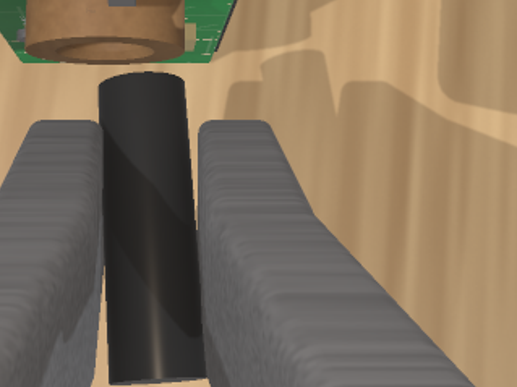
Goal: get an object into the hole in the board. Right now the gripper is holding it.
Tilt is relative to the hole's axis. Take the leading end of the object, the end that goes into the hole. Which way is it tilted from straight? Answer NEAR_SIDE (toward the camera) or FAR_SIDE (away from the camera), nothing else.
FAR_SIDE
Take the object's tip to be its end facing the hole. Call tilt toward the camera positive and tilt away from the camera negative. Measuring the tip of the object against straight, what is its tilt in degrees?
-10°
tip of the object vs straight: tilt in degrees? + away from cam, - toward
+10°
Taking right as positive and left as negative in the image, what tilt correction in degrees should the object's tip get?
3°
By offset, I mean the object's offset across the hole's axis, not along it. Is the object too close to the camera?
Yes.
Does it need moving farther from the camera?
Yes.
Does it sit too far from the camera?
No.
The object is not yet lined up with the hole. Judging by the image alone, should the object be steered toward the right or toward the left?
Toward the left
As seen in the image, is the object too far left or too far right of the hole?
Too far right
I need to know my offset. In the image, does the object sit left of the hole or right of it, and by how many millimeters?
Right of it, 5 mm
